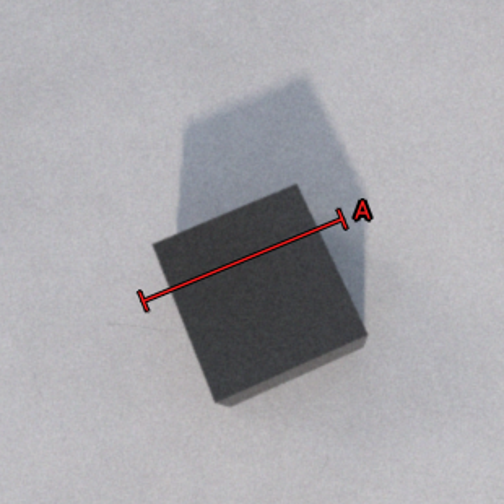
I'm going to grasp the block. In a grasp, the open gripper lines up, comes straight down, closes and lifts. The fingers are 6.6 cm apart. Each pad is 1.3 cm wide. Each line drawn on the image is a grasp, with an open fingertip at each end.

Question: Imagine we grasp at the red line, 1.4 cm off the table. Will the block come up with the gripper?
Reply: Yes
